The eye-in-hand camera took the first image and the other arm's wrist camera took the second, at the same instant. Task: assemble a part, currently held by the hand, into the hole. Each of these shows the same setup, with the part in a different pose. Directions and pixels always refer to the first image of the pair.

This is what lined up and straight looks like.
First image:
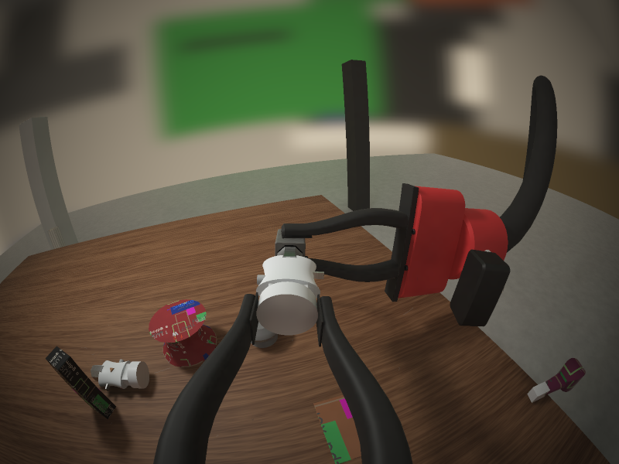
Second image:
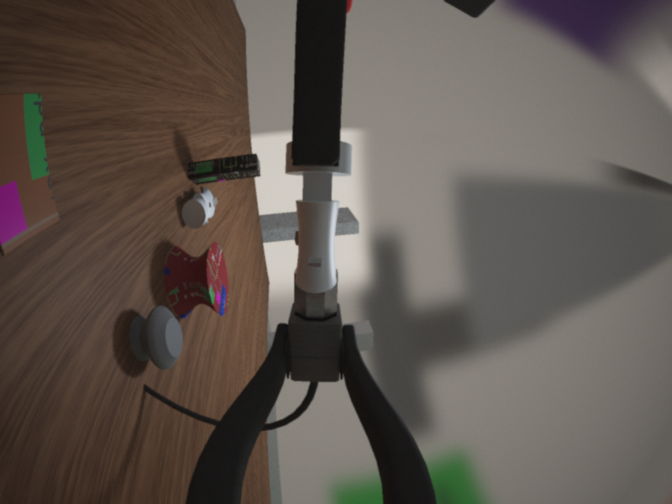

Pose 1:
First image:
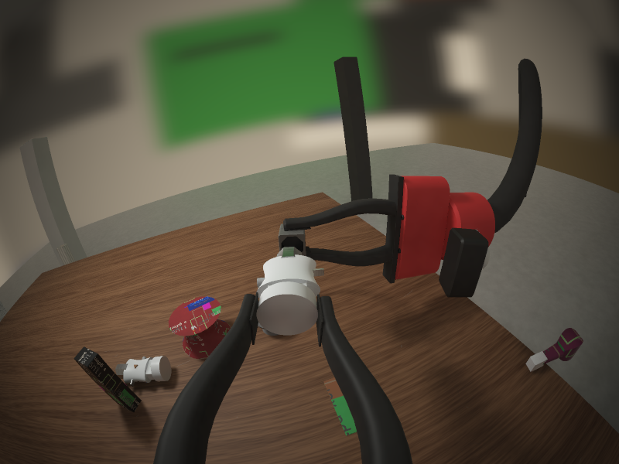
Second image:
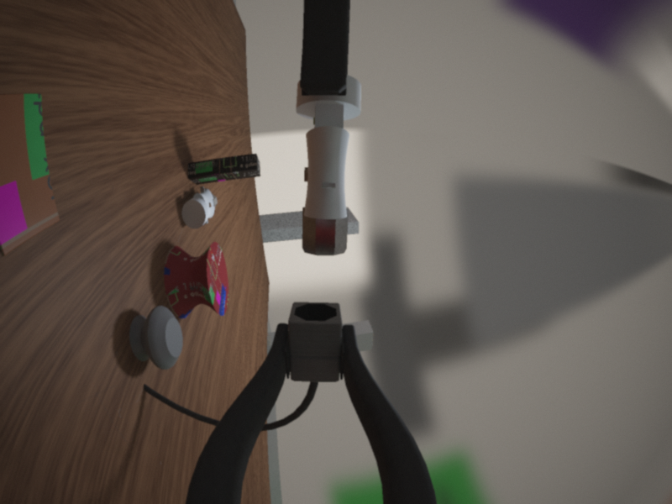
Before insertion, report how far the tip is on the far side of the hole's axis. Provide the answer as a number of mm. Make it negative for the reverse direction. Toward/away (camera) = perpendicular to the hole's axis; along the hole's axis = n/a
-3.0
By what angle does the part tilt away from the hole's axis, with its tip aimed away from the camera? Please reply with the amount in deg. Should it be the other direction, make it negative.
0.0
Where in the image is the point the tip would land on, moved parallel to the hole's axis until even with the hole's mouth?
(290, 243)

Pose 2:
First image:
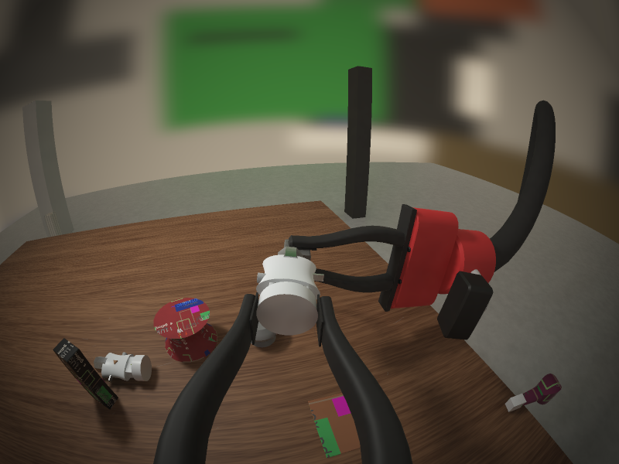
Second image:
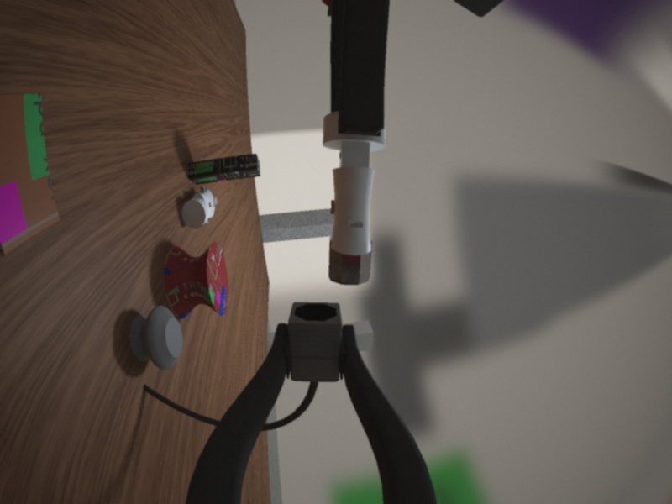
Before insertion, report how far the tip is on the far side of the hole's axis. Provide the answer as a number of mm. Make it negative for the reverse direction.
-14.7
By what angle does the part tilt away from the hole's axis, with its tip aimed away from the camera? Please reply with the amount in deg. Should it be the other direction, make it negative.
0.0
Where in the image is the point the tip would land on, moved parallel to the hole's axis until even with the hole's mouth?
(290, 249)

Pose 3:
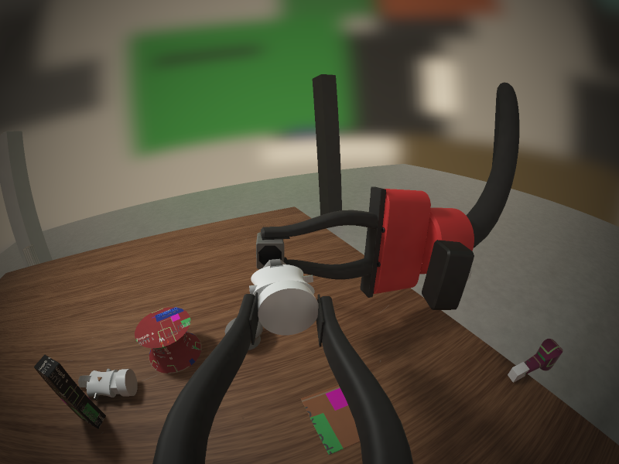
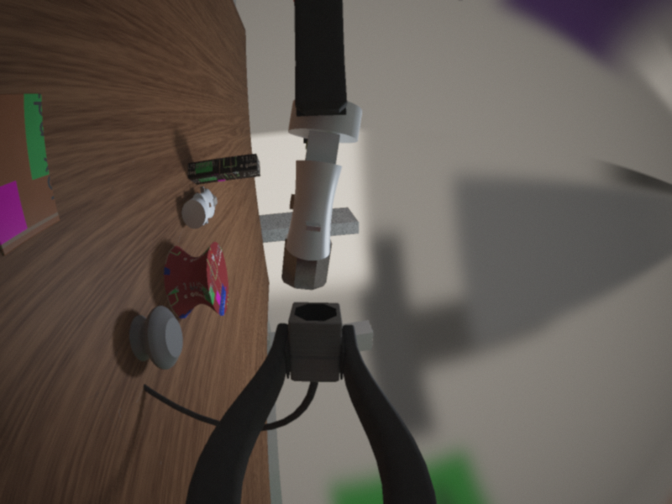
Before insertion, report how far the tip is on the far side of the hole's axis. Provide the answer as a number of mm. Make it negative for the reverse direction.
5.3
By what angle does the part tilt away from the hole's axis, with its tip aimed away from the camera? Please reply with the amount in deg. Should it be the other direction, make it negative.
6.2
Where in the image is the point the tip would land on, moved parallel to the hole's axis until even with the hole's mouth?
(274, 262)
